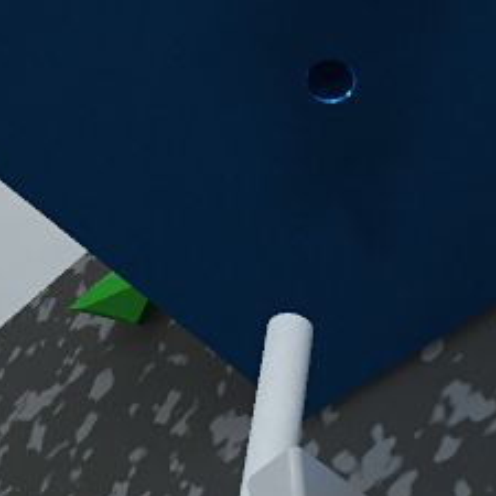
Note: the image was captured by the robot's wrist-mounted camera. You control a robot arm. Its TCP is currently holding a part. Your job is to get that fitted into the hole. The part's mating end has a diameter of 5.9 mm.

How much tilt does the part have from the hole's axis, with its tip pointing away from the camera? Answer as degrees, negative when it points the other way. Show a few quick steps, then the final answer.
If it were straight, the part would be seen about 43° from end-on
It's seen about 48° from end-on
Its rear end leans 48 - 43 = 5° further from the camera, so its tip points nearer to the camera
Answer: -5
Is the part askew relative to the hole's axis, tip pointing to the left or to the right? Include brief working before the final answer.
Tip at (290, 329)
10 mm back along its center line: (281, 390)
If it were straight, that would be at (289, 385)
The difference has a component of 7.6 px to the left
At about 8.19 px/mm, that's 7.6 / 8.19 = 0.9 mm
Its rear end leans asin(0.9 / 10) = 5° that way, so its tip points to the right
Answer: Right
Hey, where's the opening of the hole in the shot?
(329, 81)
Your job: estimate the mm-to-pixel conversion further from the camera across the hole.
5.1
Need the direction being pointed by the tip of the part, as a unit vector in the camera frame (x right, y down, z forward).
[0.14, -0.63, 0.76]
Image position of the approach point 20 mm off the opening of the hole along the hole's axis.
(330, 151)
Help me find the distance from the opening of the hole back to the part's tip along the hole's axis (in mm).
60.1 mm
